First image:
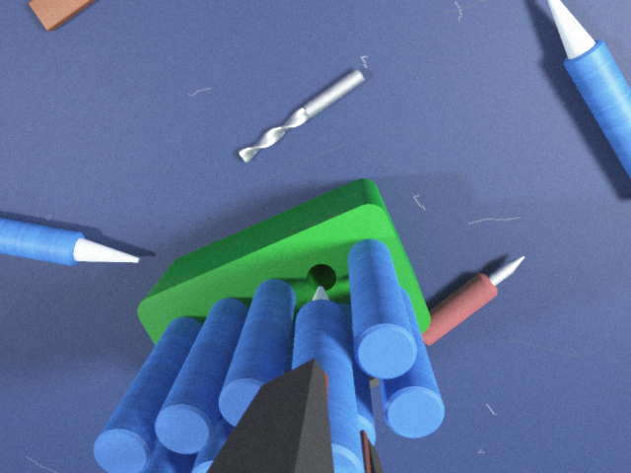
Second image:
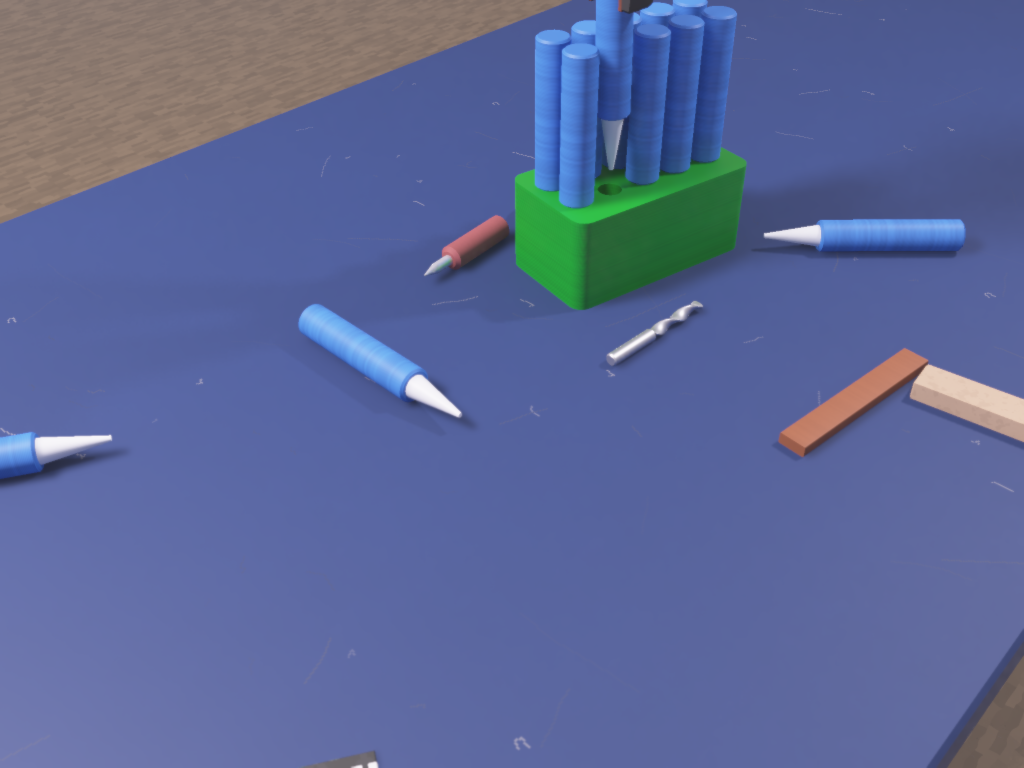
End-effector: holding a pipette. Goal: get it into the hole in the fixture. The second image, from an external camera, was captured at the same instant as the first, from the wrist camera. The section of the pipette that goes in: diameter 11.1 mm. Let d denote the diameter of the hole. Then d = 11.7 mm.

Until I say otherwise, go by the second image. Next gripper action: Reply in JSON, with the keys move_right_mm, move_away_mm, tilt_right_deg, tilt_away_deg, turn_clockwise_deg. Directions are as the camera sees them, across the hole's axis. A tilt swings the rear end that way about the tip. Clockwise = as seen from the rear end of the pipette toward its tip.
{"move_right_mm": -0.1, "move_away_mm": -0.1, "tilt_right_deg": 1, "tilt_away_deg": 1, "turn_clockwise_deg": 0}
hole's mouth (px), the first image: [321, 277]
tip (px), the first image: [320, 288]
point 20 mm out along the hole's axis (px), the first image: [320, 298]
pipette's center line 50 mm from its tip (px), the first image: [321, 354]
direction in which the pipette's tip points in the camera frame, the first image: [0.00, -0.28, 0.96]
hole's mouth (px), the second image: [609, 189]
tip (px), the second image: [611, 168]
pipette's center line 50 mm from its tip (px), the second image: [613, 68]
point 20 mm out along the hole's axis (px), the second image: [611, 151]
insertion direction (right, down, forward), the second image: [0.01, 0.78, 0.63]
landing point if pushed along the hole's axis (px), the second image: [609, 189]
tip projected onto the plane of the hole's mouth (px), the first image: [321, 278]
